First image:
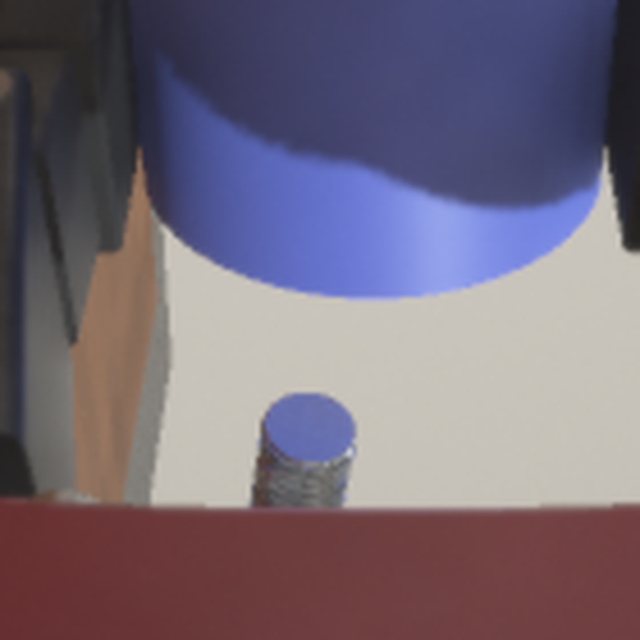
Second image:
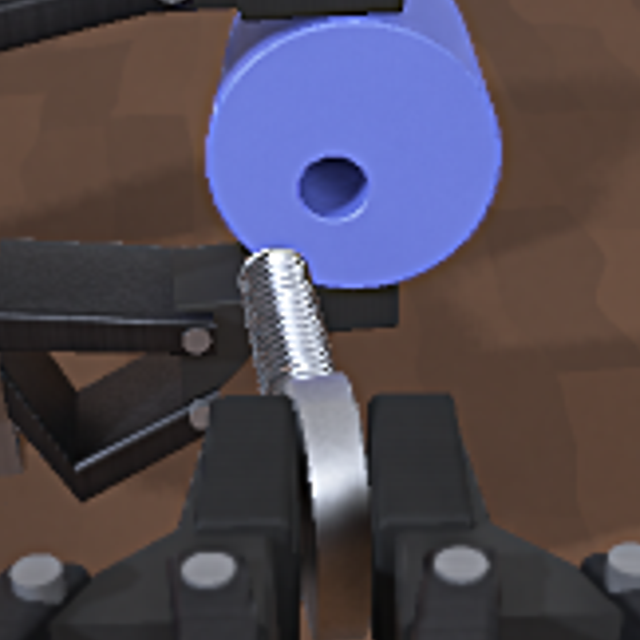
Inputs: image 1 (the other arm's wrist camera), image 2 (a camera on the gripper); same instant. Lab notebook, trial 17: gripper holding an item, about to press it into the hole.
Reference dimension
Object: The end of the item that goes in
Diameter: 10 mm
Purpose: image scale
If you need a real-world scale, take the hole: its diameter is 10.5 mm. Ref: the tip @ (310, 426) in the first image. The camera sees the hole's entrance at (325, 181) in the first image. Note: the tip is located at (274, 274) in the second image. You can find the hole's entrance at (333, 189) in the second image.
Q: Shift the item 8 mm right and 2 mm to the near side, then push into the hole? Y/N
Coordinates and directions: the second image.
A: No. Swing the item's back end 9° left and 8° to the near side, pivoting on its tip. Then make that move, and guide it straight in.
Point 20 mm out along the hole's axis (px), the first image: (328, 343)
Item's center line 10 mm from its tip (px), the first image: (299, 484)
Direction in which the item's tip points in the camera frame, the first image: [0.14, -0.82, -0.56]
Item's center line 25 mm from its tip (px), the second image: (301, 392)
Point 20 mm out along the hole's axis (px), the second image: (335, 248)
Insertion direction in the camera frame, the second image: [-0.04, -0.62, 0.79]
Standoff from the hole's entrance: 24 mm
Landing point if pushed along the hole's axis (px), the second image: (278, 200)
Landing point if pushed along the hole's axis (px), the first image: (304, 231)
